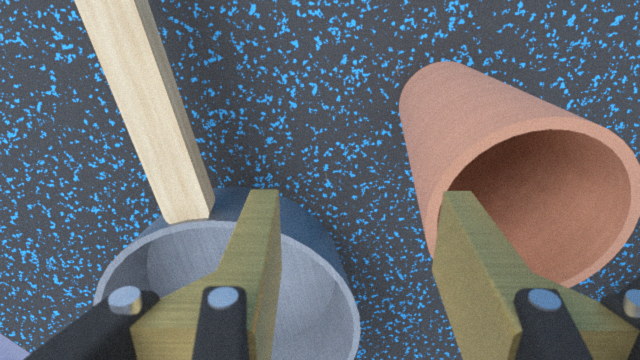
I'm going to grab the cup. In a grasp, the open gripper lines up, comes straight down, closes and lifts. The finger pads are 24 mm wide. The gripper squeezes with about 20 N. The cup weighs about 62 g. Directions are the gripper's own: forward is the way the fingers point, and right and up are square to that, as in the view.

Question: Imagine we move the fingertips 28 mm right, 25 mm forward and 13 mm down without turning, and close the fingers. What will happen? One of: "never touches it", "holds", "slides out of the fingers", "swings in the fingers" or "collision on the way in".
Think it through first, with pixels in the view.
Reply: Open fingertips: (378, 222) and (503, 223)
Their height above the table: 109 mm
Way in: clear.
The fingers overlap it by 5 mm from their tips.
Width at the pads: 8 mm
Once gripped, the pads press on it about 10° from head-on.
Weight: about 62 g
Center of mass: (473, 145), 29 mm horizontally from the middle of where it's gripped
The pads can hold that.
Answer: holds
